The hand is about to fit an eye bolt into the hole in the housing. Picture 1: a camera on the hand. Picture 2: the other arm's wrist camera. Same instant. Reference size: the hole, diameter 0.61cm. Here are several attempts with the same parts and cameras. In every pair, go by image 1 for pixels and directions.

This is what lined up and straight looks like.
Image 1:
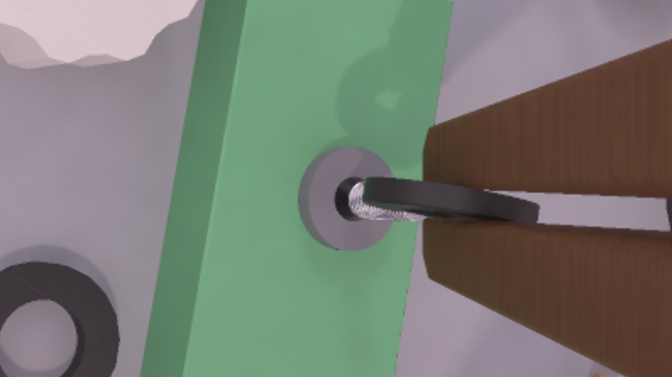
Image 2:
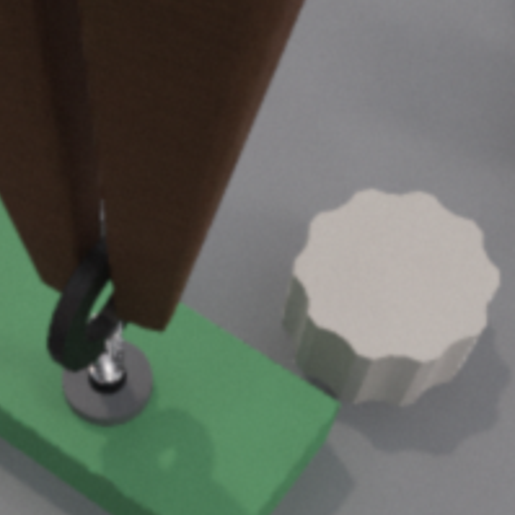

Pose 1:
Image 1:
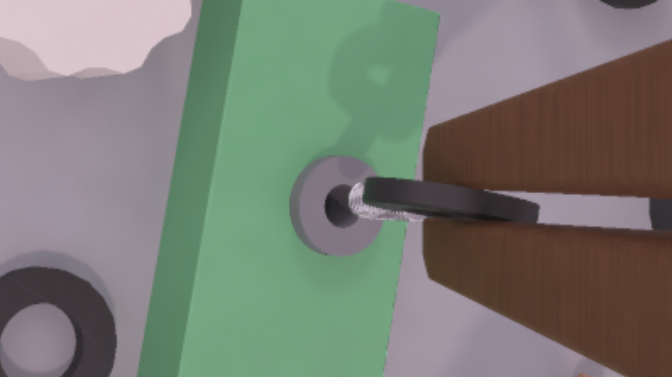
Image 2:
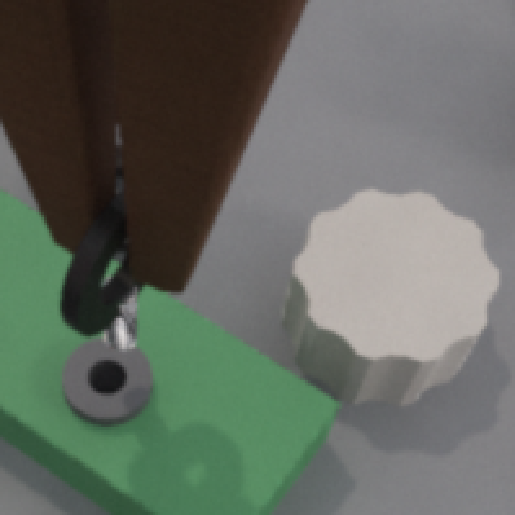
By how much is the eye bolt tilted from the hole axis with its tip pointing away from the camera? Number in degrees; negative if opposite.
0

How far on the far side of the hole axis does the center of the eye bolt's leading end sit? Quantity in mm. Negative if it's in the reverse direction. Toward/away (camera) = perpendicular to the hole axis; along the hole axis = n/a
-2.4
